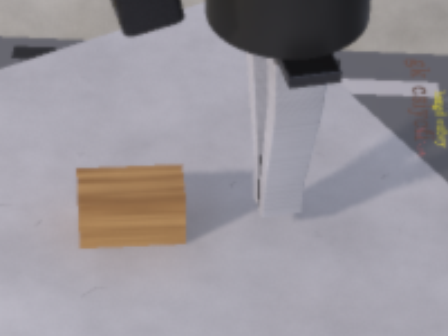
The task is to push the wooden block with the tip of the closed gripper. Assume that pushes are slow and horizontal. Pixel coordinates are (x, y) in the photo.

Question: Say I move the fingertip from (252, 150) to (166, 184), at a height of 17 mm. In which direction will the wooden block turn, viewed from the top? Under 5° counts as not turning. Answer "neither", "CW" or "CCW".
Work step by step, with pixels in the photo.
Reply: In the photo, it goes mostly left.
The center of mass is at (131, 206). Projected to the push's height, it's at (131, 200).
The push's line passes through the center of mass.
Pushing left, through the center of mass, slides it with almost no turn.
Answer: neither
